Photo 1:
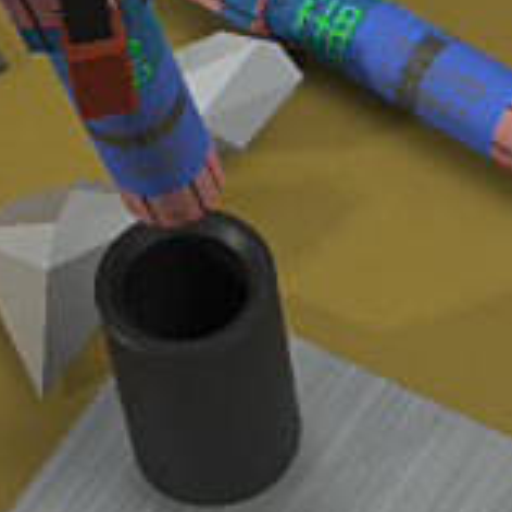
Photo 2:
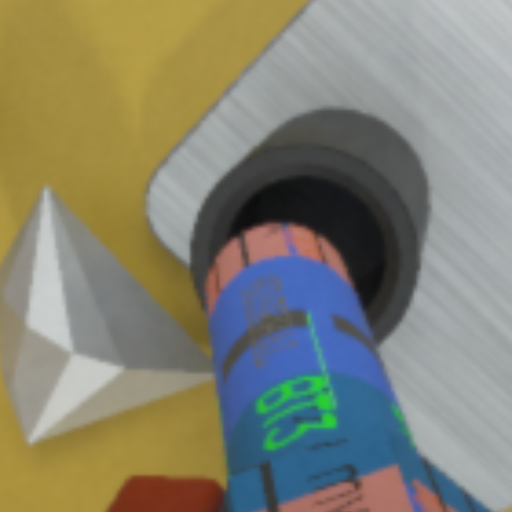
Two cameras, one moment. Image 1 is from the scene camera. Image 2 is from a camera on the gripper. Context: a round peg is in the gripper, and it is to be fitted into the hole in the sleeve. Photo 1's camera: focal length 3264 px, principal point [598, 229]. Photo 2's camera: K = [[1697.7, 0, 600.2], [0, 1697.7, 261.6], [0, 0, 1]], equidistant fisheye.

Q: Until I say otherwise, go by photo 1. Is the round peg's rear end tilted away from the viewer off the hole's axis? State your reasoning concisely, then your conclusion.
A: If it were straight, the round peg would be seen about 37° from end-on
It's seen about 27° from end-on
Its rear end leans 37 - 27 = 10° toward the viewer, so its leading end points away from the viewer
Answer: no
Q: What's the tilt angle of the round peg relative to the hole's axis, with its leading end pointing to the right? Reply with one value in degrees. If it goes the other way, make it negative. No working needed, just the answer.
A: +6
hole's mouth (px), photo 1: [184, 279]
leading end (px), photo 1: [171, 178]
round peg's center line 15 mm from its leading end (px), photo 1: [152, 140]
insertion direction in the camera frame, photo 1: [0.02, 0.58, 0.82]
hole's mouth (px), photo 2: [303, 259]
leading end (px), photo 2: [278, 294]
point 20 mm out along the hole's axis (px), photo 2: [286, 289]
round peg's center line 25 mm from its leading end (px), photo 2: [296, 369]
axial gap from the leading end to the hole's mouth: 28.8 mm
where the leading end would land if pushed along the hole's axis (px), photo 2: [303, 250]
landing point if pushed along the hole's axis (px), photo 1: [191, 278]
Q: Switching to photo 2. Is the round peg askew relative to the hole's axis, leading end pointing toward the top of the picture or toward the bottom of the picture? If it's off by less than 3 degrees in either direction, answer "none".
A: up
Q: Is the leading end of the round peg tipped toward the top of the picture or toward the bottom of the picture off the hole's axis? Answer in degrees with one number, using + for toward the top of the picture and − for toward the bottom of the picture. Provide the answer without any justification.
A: +7
